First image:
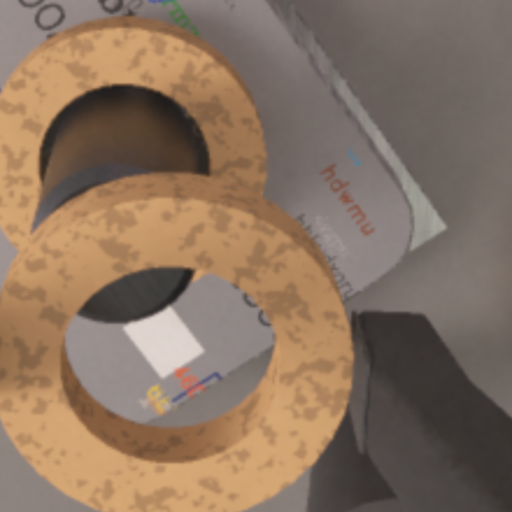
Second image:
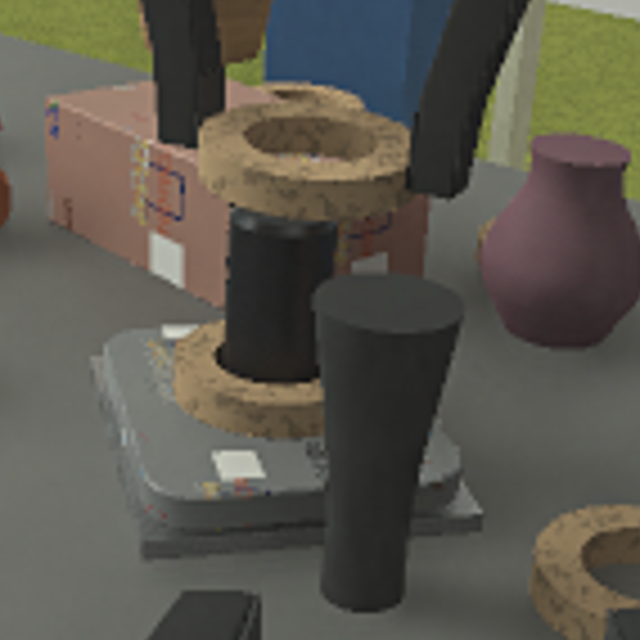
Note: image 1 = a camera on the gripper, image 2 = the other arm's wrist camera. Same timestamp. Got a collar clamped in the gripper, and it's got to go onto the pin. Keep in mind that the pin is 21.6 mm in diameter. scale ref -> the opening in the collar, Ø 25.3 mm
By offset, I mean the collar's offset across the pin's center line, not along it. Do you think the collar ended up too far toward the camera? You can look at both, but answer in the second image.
Yes
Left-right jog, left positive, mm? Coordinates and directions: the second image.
4 mm
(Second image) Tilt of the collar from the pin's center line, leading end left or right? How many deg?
0°
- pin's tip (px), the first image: (114, 250)
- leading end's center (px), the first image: (170, 334)
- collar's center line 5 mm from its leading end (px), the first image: (170, 354)
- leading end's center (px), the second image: (309, 178)
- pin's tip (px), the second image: (285, 209)
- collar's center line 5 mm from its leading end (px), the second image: (310, 153)
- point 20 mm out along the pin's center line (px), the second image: (291, 110)
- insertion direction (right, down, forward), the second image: [-0.09, 0.90, 0.43]
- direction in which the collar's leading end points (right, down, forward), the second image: [-0.09, 0.88, 0.47]
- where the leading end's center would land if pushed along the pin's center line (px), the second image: (305, 226)
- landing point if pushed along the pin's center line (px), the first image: (170, 300)
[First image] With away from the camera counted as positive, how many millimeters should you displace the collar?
-6 mm
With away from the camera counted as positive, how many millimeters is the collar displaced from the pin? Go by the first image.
6 mm
